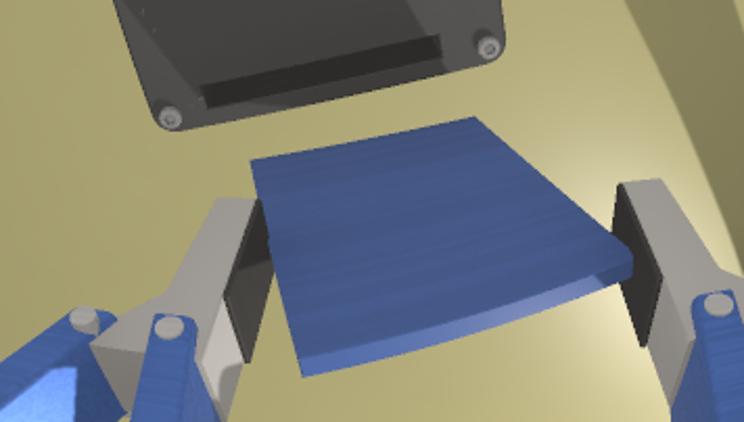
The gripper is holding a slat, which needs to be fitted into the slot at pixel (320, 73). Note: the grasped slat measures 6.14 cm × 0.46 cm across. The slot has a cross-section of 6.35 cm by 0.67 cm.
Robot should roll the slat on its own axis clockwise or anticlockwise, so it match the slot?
anticlockwise
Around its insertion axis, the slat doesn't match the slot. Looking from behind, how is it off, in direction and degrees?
Clockwise by 7°
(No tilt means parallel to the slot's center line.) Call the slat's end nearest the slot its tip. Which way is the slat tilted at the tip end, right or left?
Left
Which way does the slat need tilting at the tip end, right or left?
Right
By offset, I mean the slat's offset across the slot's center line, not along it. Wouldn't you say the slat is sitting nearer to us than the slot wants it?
No
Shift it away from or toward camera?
Toward
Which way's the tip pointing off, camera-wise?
Away from the camera.
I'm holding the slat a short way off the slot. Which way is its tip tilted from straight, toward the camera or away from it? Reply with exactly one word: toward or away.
away
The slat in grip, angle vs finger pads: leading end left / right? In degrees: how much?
Left, 19°
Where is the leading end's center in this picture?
x=366, y=146
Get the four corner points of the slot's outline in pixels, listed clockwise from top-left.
x=199, y=86, x=438, y=34, x=442, y=57, x=207, y=109
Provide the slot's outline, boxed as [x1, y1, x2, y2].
[199, 34, 442, 109]
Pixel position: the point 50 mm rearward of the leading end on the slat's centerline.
x=431, y=245
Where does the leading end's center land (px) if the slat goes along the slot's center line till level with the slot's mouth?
x=364, y=134
